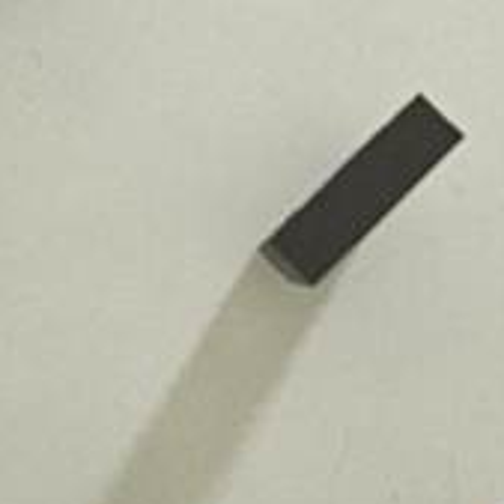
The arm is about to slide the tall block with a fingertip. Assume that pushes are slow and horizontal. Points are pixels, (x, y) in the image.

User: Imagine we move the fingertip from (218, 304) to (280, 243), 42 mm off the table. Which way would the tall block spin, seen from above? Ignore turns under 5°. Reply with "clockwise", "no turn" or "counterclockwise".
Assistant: no turn
